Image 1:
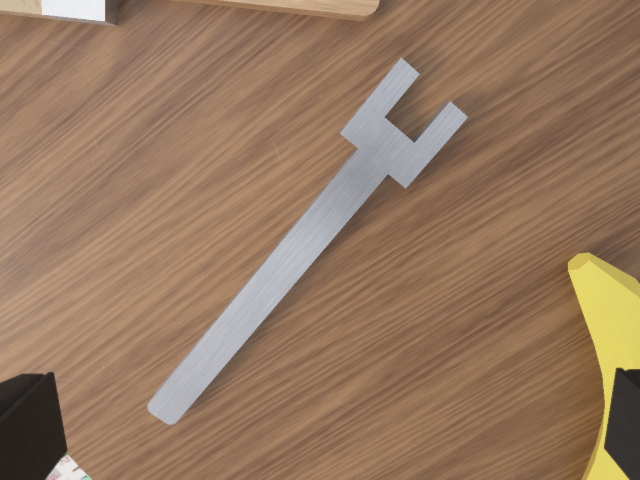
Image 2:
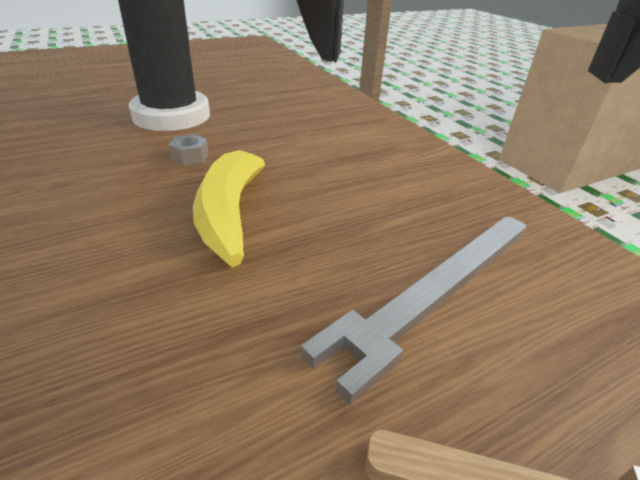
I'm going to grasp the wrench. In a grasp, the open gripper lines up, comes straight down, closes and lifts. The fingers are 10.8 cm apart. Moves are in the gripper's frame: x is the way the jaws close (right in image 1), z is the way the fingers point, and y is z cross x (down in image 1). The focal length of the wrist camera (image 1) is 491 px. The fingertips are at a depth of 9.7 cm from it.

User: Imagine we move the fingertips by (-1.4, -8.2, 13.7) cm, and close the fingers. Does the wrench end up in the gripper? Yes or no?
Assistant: No

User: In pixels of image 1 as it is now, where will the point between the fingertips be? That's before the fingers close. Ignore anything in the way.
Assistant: (294, 48)

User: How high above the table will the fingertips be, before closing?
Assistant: 0.8 cm
